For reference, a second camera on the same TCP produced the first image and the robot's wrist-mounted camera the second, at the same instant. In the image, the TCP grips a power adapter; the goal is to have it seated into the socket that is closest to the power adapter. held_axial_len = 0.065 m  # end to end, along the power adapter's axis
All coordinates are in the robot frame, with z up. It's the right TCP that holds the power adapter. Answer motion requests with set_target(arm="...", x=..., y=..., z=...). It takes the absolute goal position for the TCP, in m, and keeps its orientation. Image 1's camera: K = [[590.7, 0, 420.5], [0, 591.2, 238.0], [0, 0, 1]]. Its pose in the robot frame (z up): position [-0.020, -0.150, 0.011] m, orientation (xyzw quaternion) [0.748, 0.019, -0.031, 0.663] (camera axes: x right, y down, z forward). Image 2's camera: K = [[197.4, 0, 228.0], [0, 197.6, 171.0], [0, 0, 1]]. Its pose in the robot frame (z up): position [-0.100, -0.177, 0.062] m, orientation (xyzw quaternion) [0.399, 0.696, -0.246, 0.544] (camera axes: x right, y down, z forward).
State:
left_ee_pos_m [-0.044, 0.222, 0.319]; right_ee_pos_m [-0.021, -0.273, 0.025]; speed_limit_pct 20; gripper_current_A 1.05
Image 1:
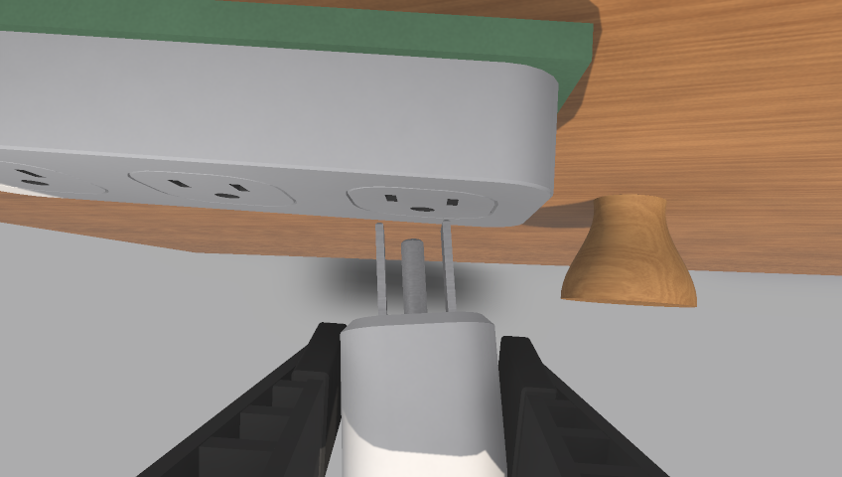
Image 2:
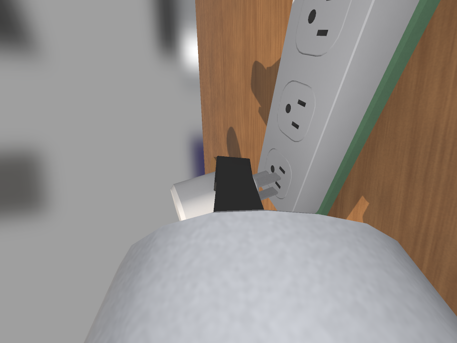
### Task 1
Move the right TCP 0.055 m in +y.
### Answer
set_target(arm="right", x=-0.021, y=-0.218, z=0.025)

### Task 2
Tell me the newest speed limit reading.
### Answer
20%

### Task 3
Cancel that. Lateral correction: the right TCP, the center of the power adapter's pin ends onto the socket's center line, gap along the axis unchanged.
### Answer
set_target(arm="right", x=-0.020, y=-0.280, z=0.025)
